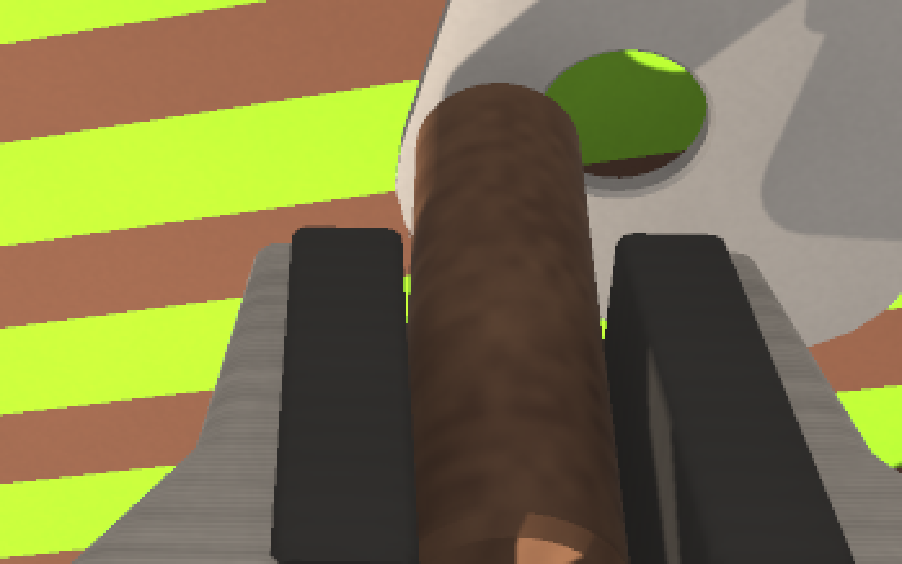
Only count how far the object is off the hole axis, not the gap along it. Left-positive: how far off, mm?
9.6 mm
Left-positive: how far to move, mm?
-9.6 mm
